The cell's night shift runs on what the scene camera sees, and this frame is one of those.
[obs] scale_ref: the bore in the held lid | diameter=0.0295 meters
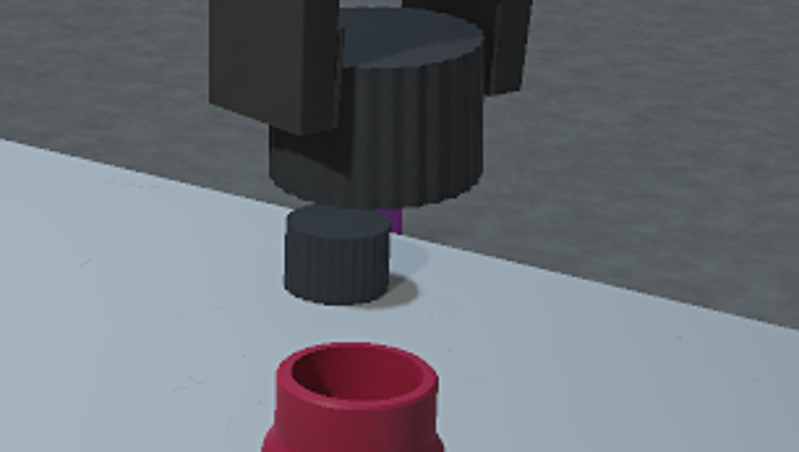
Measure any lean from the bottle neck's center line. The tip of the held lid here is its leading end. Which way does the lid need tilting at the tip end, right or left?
Left
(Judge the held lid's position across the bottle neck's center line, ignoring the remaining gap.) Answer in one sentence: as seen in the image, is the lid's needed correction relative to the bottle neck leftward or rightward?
Its needed correction is leftward.
